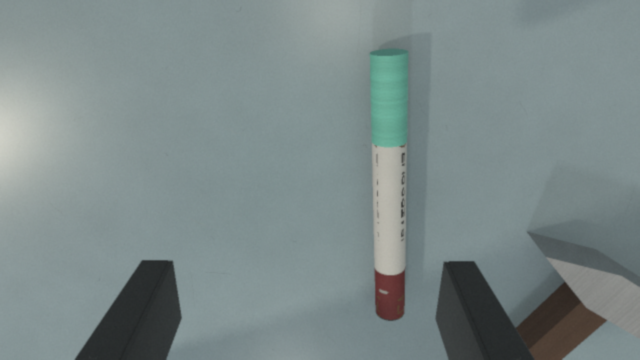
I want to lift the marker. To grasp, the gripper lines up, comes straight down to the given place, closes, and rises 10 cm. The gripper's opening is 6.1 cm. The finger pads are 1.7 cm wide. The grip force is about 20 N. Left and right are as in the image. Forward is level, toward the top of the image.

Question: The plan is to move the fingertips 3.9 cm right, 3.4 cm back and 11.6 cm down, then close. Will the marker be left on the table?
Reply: No
